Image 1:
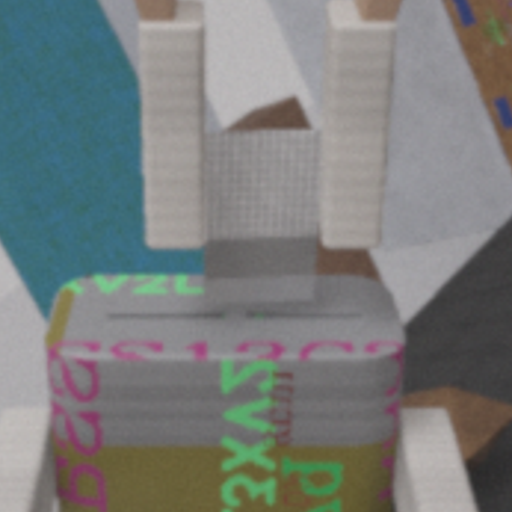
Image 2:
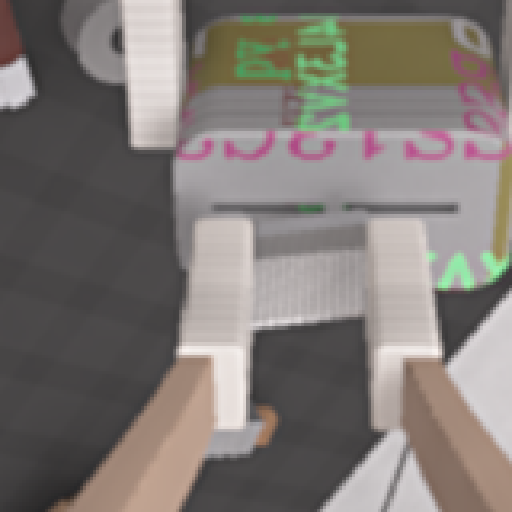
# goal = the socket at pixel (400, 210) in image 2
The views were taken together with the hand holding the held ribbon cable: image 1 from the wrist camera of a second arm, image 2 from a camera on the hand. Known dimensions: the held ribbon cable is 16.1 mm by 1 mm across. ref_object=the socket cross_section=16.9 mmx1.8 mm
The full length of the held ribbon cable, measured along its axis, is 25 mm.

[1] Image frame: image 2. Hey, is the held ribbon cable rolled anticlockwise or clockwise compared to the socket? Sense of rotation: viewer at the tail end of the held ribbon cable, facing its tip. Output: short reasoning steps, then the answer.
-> Across its tip, its midline runs from (259, 224) to (365, 211)
Matched to the socket, that would run from (258, 217) to (366, 219)
So it's rolled about 9° anticlockwise
Answer: anticlockwise
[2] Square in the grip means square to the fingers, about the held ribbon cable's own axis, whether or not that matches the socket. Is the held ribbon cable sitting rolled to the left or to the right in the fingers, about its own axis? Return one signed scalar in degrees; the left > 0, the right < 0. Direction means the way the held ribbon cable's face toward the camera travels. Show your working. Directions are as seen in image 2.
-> Across its tip, its midline runs from (259, 224) to (365, 211)
Square in the fingers, that would run from (258, 217) to (366, 219)
So it's rolled about 9° to the left
Answer: 9
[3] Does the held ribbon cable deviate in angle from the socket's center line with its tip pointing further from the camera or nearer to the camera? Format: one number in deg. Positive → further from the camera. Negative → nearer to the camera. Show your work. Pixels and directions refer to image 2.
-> If it were straight, the held ribbon cable would be seen about 35° from end-on
It's seen about 33° from end-on
Its tail end leans 35 - 33 = 2° nearer to the camera, so its tip points further from the camera
Answer: 2
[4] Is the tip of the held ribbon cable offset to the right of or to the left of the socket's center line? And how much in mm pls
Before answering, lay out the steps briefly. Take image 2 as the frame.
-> Tip at (312, 218), socket at (400, 210)
Gap along the axis ≈ 2.3 mm
Pushed straight in, it lands at (312, 209)
Its miss has a component of 88.3 px to the left
Scale that way ≈ 6.66 px/mm
Offset = 88.3 / 6.66 = 13.3 mm
Answer: 13.3 mm left
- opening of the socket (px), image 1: (167, 314)
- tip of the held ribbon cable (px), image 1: (258, 300)
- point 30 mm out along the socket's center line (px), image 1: (161, 109)
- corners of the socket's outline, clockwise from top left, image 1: (109, 312), (224, 312), (224, 317), (108, 317)
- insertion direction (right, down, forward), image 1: [0.00, 0.87, 0.49]
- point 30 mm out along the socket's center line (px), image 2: (413, 337)
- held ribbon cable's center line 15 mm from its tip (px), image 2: (309, 276)
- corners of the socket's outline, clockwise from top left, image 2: (344, 204), (457, 205), (456, 215), (344, 214)
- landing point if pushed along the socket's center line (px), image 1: (258, 314)
